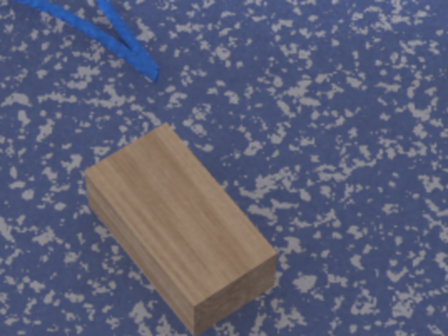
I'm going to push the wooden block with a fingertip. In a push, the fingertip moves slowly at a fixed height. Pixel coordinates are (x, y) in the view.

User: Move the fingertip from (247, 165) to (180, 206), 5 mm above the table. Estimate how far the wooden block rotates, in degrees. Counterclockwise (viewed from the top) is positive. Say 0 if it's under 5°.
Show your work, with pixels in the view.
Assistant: In the view, it goes mostly left.
The center of mass is at (179, 228). Projected to the push's height, it's at (180, 239).
The push's line passes above the center of mass.
Pushing left, above the center of mass, turns it counterclockwise.
Answer: 20
